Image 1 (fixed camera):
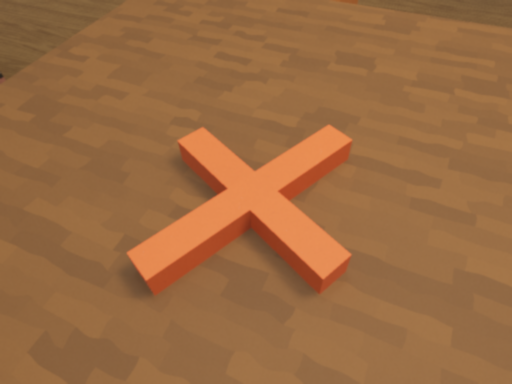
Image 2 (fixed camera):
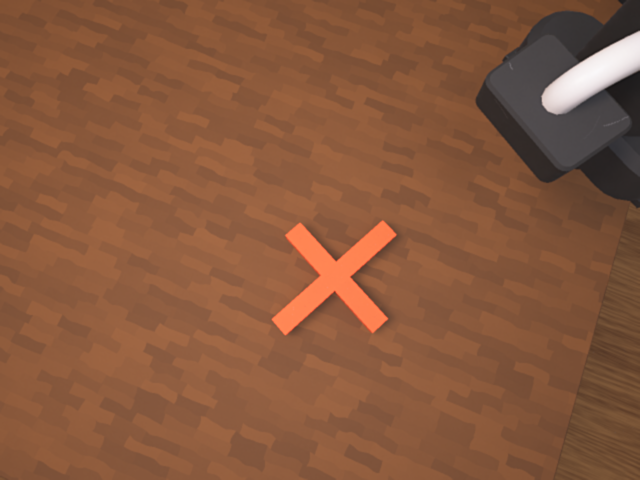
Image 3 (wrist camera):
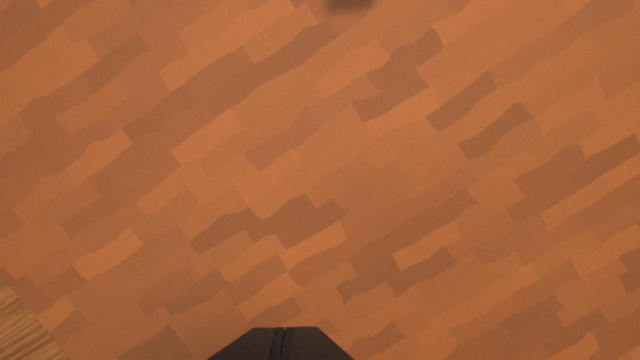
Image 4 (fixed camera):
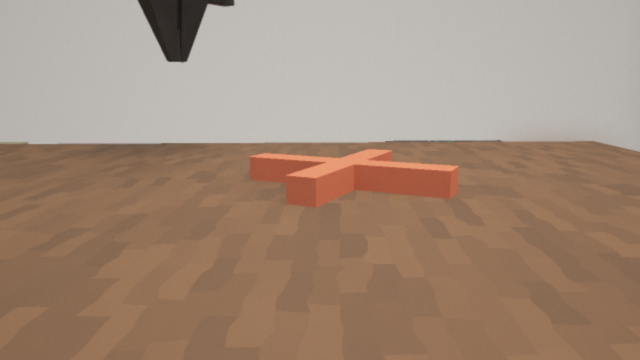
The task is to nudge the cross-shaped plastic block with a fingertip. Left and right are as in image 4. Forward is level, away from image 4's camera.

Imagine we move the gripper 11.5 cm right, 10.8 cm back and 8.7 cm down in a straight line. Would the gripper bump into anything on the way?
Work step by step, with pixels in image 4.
Path of the gripper's tip: [177, 62] to [327, 200]
Height above the table: 7.7 cm to -0.9 cm
After 13.0 cm, a finger hits the cross-shaped plastic block at [278, 155].
Answer: Yes
